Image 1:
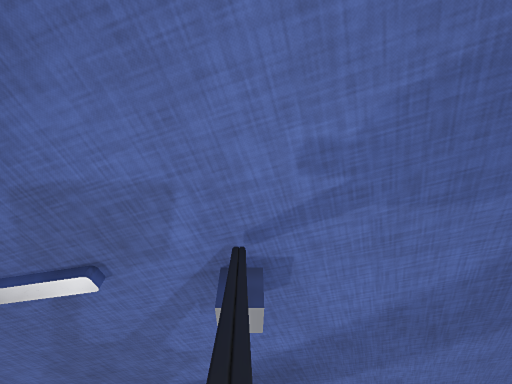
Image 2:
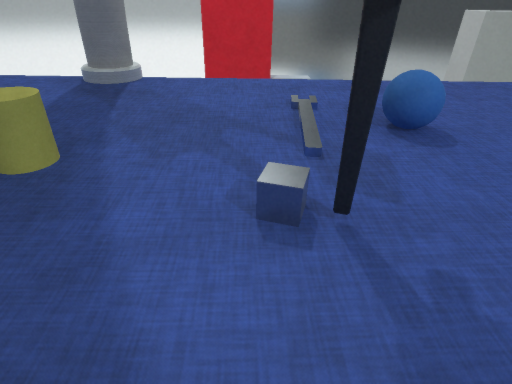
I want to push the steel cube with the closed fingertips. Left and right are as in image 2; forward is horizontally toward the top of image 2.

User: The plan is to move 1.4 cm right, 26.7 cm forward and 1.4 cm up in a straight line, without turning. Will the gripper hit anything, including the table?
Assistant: No
